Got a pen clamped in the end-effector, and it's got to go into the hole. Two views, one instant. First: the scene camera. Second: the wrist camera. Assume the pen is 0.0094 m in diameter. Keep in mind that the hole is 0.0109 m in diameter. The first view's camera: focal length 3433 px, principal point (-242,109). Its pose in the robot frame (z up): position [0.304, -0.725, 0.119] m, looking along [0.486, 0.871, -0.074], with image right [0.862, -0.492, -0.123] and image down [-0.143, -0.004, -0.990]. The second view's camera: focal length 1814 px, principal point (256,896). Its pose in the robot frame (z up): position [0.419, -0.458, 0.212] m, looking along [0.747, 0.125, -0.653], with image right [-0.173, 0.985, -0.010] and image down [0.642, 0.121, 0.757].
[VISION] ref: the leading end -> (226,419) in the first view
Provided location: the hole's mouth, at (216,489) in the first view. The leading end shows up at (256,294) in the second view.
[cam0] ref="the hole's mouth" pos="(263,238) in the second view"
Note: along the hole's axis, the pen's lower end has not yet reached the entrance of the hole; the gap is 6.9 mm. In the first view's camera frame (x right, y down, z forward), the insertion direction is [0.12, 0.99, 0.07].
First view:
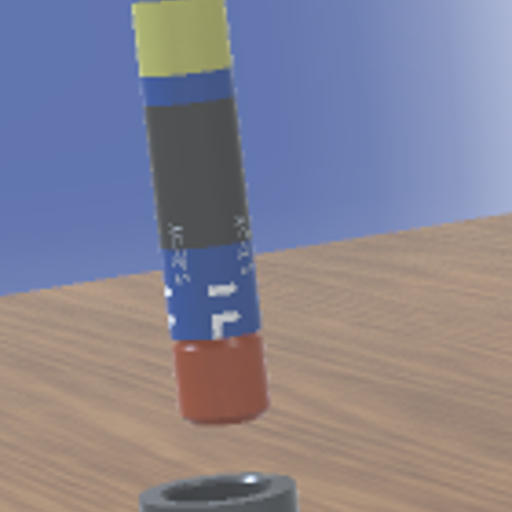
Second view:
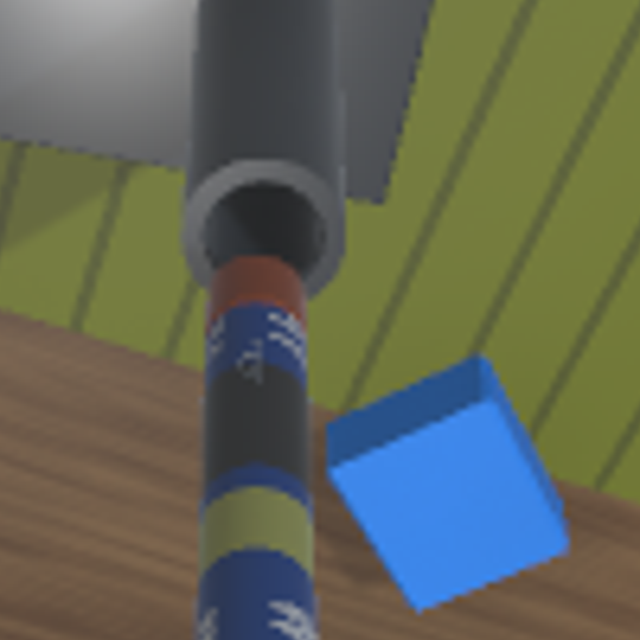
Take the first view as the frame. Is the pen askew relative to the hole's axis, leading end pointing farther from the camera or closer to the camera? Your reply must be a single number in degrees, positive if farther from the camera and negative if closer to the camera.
-1
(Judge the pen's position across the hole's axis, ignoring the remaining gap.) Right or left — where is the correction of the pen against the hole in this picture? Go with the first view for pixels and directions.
Left
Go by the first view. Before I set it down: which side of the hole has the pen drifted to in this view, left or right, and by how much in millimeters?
Right, 1.8 millimeters
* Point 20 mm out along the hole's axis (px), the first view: (194,296)
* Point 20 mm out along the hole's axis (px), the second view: (262,354)
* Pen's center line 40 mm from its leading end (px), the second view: (256,566)
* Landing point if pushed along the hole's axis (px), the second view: (256,255)
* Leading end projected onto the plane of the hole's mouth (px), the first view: (233,486)
